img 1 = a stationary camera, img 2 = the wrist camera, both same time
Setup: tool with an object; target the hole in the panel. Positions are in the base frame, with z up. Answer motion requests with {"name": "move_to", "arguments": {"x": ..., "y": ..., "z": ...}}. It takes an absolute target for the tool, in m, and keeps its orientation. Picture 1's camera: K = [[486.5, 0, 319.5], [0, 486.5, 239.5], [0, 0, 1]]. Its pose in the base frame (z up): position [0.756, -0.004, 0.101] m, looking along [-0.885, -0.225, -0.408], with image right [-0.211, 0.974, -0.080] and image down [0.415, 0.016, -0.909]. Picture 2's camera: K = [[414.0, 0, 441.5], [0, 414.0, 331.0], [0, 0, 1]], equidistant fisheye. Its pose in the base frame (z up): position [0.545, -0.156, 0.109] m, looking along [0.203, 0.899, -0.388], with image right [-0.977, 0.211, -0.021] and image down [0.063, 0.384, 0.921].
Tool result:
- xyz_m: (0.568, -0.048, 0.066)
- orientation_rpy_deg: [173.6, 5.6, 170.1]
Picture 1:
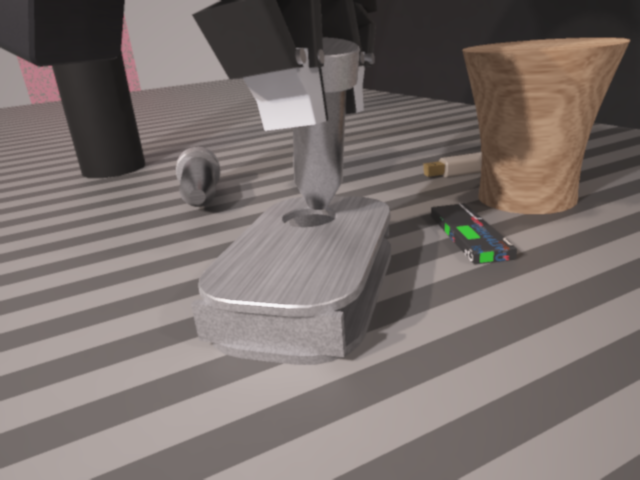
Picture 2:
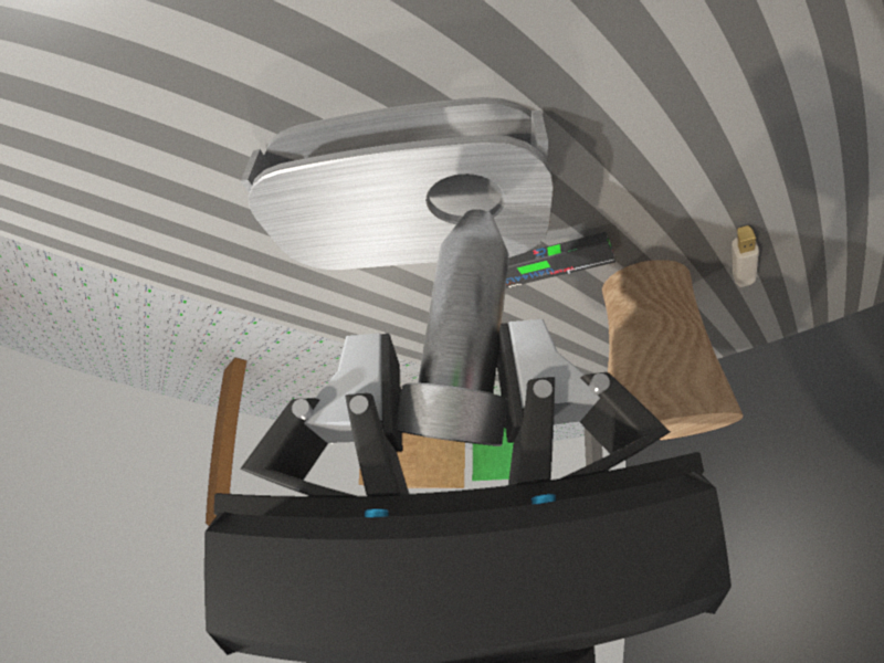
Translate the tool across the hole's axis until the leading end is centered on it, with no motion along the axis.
{"name": "move_to", "arguments": {"x": 0.572, "y": -0.051, "z": 0.066}}
